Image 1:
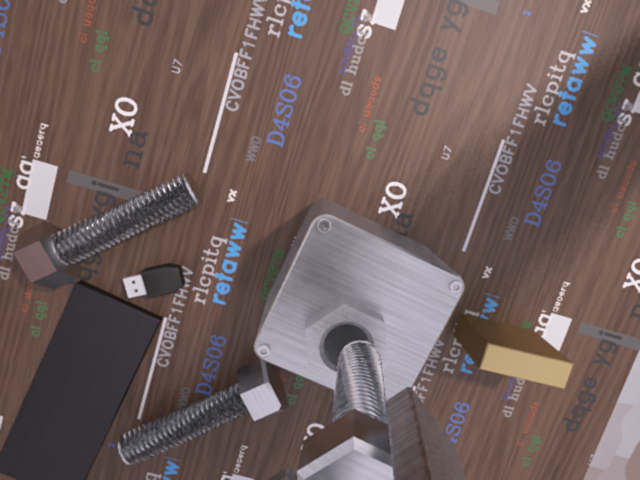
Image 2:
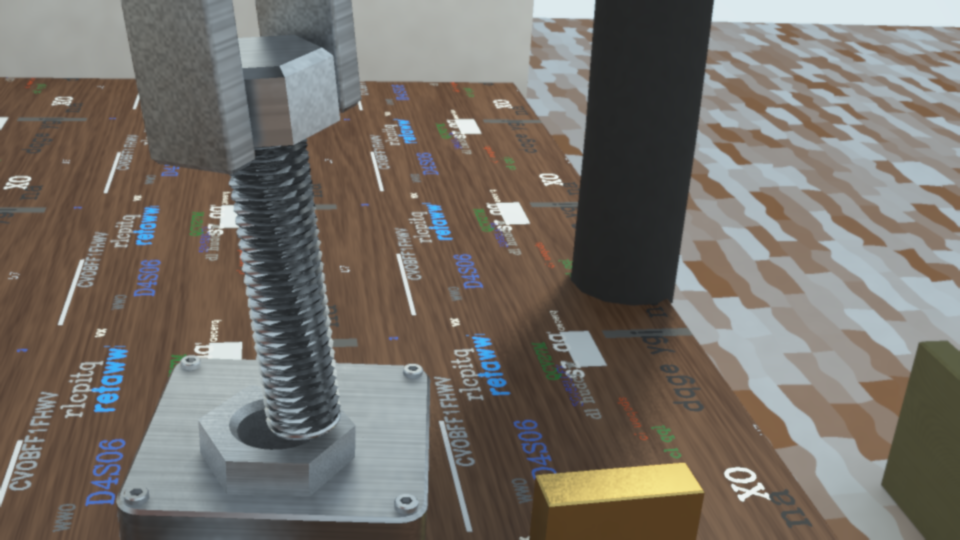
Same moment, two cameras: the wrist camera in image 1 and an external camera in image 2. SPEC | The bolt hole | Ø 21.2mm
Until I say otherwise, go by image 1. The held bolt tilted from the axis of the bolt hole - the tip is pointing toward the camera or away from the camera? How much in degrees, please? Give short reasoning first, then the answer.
If it were straight, the held bolt would be seen about 25° from end-on
It's seen about 22° from end-on
Its rear end leans 25 - 22 = 3° toward the camera, so its tip points away from the camera
=> 3° away
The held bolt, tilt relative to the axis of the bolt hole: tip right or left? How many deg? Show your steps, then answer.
Tip at x=360, y=360
50 mm back along its center line: x=359, y=413
If it were straight, that would be at x=374, y=418
The difference has a component of 13.0 px left
At about 2.82 px/mm, that's 13.0 / 2.82 = 4.6 mm
Its rear end leans asin(4.6 / 50) = 5° that way, so its tip points right
=> 5° right
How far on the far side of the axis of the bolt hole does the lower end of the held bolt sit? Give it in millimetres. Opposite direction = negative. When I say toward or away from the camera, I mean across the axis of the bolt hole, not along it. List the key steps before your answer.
Image 1: tip at x=360, y=360, bolt hole at x=346, y=347
Image 2: tip at x=304, y=420, bolt hole at x=277, y=422
Let g be the gap along the axis, d the offset away from image 1's camera, and s the offset to the right in image 1
s ≈ 4.9 mm
In image 1 it looks 6.4 mm out along the axis: 0.39 g + 0.92 d - 0.02 s = 6.4
In image 2 it looks 0.2 mm out along the axis: 0.83 g - 0.48 d + 0.27 s = 0.2
Solving: g = 2.2 mm, d = 6.1 mm
=> 6.1
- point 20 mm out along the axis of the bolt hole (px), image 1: x=350, y=366
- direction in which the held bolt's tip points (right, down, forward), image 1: [0.06, -0.14, 0.99]
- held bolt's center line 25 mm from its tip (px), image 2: x=293, y=338
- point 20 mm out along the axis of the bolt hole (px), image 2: x=275, y=357
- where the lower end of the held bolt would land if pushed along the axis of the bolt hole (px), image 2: x=304, y=427
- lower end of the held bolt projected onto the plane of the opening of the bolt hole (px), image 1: x=359, y=358
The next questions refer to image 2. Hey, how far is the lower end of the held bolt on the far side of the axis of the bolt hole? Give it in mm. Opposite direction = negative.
-3.0
